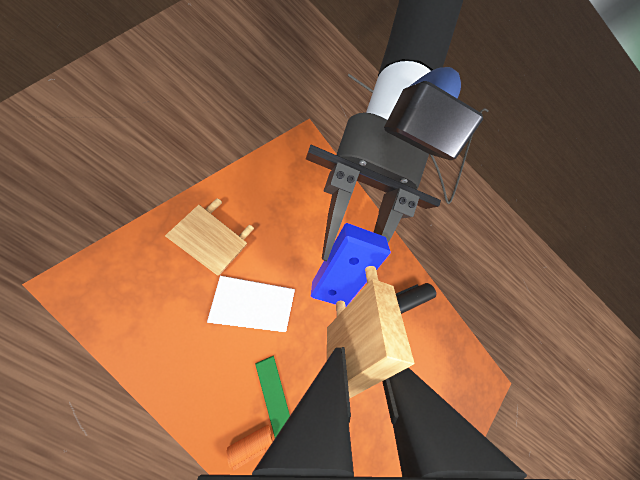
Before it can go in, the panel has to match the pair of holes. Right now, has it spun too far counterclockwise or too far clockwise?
clockwise
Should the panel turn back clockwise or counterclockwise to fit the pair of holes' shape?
counterclockwise
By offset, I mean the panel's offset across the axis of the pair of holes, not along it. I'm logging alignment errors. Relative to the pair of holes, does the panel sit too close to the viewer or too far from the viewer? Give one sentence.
It sits too close to the viewer.
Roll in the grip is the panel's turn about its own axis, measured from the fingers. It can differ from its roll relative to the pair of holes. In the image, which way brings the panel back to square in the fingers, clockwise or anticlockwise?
anticlockwise
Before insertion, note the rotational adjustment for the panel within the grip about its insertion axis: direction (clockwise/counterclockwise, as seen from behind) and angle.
Counterclockwise, 24°
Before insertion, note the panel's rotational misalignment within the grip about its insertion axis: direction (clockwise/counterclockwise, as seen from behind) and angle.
Clockwise, 24°
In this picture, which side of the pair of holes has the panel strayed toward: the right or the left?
It has strayed toward the right.
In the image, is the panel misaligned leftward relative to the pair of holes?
No
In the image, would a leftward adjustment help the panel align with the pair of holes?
Yes
